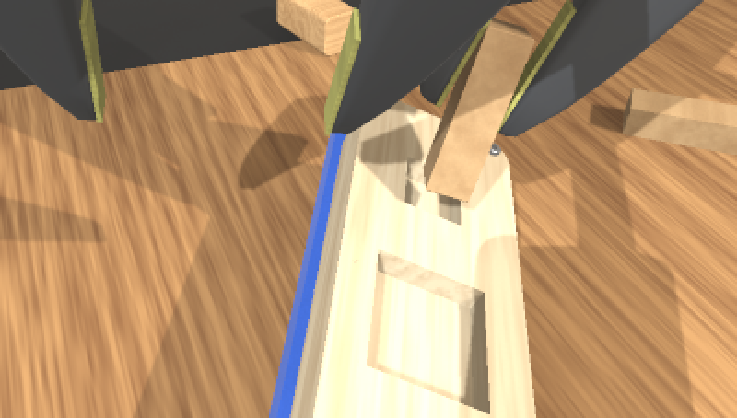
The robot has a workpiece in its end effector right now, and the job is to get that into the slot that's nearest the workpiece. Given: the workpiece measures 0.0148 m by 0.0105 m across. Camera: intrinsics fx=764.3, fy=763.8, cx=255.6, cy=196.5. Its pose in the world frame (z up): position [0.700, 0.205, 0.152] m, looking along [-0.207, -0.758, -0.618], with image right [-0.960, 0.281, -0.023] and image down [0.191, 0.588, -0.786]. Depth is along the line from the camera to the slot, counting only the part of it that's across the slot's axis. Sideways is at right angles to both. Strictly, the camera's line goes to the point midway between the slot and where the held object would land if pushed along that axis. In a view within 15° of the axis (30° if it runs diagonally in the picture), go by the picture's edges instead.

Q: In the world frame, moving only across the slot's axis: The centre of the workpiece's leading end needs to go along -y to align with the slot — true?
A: yes
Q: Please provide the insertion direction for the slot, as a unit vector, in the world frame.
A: [0.32, -0.17, -0.93]
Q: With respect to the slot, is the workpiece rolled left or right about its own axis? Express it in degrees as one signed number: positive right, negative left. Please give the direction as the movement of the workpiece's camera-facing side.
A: -3
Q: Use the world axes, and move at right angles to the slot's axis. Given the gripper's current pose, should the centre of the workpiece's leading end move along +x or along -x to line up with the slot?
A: -x
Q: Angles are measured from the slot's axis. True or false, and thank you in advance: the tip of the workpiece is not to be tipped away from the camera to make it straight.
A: False
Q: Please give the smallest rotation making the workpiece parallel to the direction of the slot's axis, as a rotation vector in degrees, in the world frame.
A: [-16, 0, -5]
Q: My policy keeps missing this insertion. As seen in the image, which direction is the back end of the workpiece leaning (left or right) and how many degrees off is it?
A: Left, 12 degrees
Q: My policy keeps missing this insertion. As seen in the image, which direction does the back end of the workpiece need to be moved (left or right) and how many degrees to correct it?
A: Right, 12 degrees
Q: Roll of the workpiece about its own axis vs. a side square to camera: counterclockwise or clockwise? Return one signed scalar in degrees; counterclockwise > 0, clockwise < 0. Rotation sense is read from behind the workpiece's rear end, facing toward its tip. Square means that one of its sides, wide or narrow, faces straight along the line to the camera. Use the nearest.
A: 11
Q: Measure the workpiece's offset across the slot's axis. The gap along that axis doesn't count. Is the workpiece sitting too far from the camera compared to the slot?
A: No
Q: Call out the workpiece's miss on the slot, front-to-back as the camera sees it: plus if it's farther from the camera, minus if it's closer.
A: -5 mm
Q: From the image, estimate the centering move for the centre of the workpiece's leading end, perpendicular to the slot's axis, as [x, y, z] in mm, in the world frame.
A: [-2.5, -4.5, -0.1]
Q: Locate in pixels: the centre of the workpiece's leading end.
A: [444, 185]
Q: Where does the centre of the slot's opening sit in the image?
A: [433, 190]
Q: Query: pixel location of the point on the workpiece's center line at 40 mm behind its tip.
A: [506, 27]
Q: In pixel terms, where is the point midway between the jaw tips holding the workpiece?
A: [465, 113]
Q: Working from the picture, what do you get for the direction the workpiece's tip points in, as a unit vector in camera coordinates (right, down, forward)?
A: [-0.25, 0.88, 0.42]
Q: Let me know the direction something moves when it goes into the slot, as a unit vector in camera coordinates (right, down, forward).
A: [-0.33, 0.70, 0.64]
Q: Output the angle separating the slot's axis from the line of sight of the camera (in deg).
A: 57°
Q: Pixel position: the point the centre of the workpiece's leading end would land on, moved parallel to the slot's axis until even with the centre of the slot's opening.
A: [432, 202]
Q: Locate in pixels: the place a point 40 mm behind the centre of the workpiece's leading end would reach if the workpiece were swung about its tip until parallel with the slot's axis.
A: [537, 52]
